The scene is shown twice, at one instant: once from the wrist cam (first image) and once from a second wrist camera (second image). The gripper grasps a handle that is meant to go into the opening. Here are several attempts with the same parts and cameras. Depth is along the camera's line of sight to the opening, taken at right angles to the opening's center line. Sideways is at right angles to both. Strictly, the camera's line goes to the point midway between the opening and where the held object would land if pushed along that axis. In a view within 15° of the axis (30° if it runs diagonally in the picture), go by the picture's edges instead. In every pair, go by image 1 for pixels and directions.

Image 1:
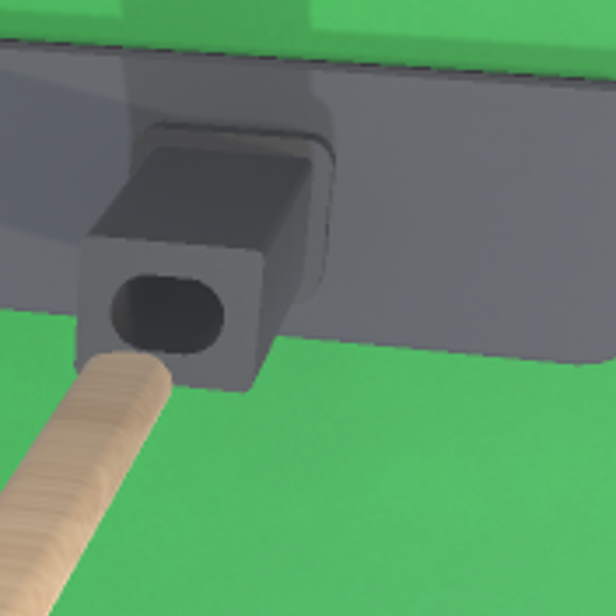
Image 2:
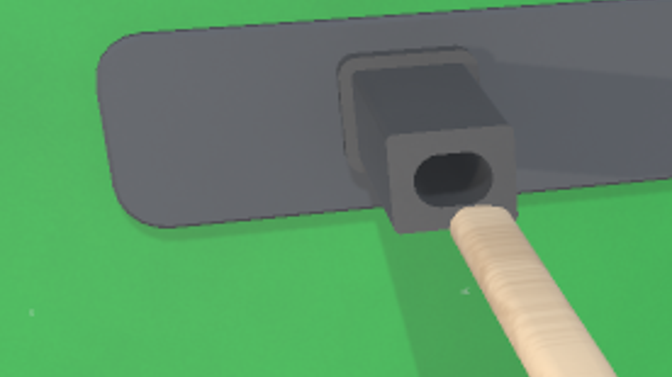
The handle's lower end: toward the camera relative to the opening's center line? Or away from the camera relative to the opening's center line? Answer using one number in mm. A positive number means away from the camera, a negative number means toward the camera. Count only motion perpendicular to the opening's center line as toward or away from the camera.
0

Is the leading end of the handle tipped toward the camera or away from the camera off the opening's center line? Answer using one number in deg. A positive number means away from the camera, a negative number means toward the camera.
0

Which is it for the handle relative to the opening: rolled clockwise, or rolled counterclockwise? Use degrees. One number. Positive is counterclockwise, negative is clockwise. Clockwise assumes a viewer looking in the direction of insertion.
0

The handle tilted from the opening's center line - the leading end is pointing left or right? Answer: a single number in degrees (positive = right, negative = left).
0
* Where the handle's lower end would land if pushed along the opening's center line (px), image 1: (166,314)

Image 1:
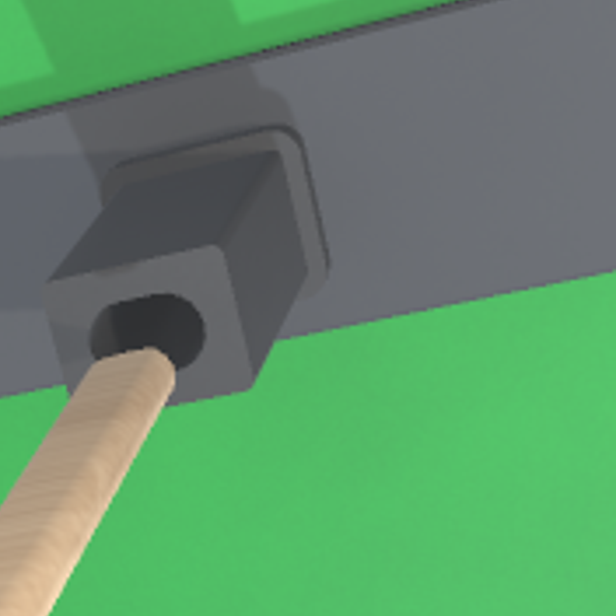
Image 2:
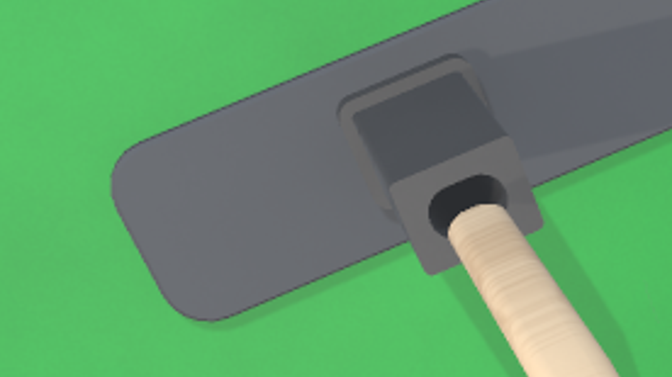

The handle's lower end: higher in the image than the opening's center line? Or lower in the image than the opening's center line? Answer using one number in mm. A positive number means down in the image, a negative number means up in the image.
1

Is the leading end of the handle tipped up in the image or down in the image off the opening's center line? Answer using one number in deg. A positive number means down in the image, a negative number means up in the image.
-1

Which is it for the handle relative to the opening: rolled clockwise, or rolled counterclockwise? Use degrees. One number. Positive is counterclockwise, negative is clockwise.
0

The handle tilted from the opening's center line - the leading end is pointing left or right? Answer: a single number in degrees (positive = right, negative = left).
0
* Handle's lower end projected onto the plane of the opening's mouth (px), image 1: (152,343)

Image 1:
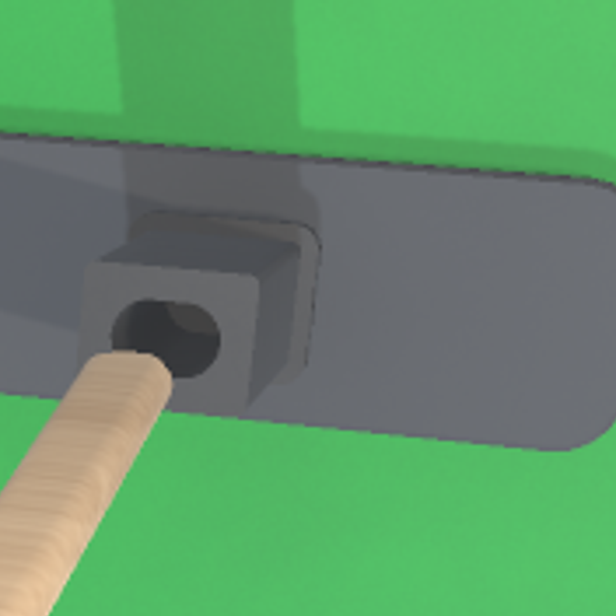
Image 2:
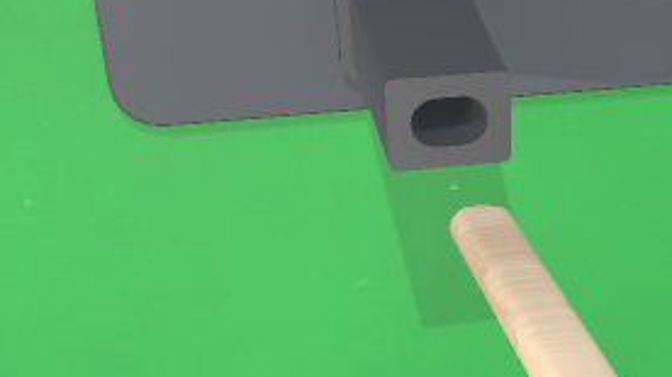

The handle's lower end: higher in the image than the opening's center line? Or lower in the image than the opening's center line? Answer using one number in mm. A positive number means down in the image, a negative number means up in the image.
-1

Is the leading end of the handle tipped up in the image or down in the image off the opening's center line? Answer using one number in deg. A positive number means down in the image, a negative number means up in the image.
-11

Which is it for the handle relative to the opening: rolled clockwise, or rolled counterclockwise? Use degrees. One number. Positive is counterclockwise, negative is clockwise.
0

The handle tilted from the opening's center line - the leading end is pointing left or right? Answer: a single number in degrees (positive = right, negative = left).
1
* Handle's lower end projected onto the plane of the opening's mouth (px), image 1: (179,332)
